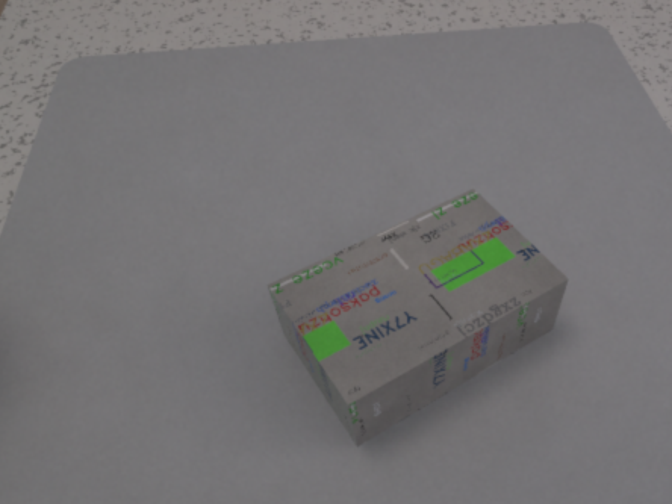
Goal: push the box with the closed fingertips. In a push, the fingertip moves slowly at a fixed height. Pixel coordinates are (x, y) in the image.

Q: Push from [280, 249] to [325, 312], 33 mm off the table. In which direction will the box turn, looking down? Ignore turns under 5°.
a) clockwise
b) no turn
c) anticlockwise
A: c
